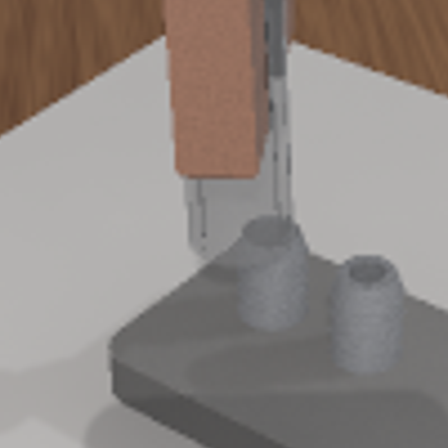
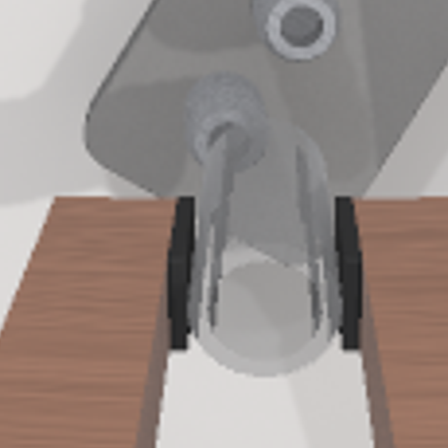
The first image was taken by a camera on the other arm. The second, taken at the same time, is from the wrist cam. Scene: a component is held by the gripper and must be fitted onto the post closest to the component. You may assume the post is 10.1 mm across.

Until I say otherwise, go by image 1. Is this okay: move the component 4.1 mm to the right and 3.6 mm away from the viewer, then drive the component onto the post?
Not yet. Tilt the component's back end 4° toward the viewer, pivoting on its leading end. Then make that move, and slide it straight on.
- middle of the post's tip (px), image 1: (271, 230)
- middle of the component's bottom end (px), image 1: (241, 240)
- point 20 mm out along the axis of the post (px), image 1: (267, 107)
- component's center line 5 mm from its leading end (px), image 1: (239, 208)
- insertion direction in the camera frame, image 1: [0.07, 0.89, 0.45]
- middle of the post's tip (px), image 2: (229, 143)
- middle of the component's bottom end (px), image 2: (264, 174)
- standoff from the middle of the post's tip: 1.1 mm
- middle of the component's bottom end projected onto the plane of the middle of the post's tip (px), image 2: (264, 170)
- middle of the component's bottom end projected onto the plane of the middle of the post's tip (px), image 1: (241, 247)
